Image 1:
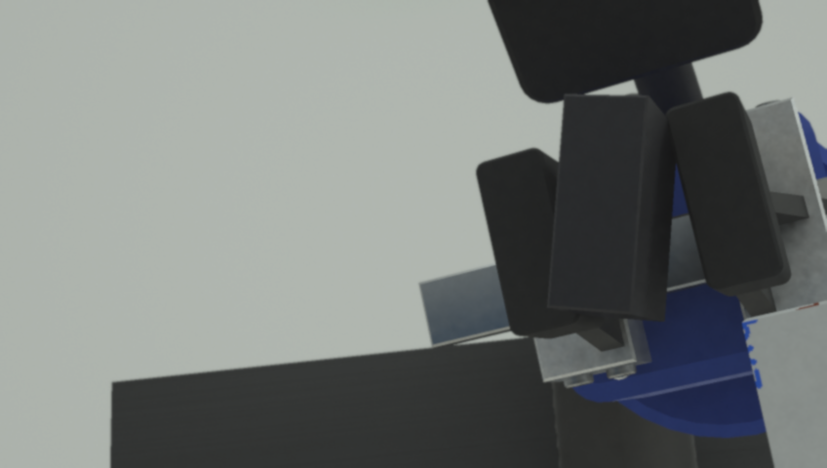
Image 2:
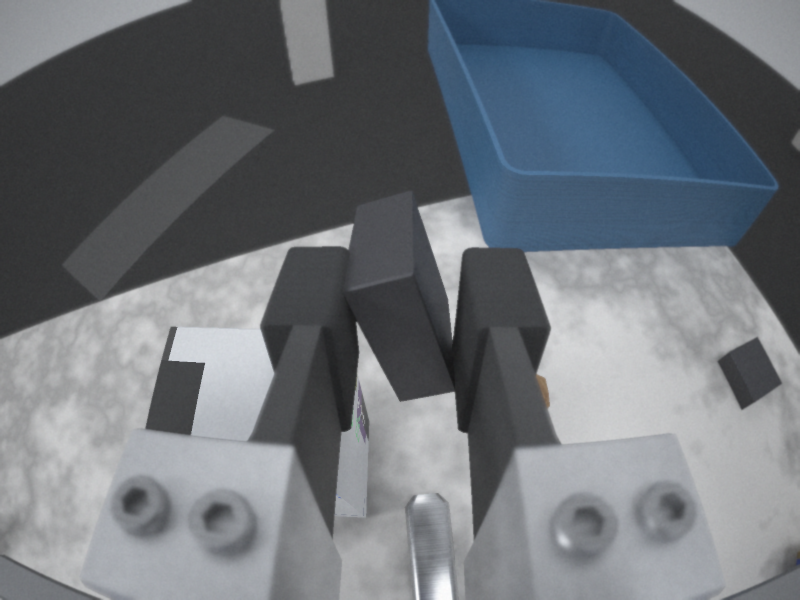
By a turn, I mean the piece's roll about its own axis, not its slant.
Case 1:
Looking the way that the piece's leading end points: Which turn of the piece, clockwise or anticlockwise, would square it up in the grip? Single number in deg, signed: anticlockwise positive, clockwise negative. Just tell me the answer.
-18
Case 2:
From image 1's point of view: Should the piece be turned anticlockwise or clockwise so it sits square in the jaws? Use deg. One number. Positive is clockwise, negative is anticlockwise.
-18
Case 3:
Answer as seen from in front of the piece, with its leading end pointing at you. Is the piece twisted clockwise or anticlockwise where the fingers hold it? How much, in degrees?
18 deg clockwise
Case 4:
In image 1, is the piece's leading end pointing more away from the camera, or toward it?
Toward
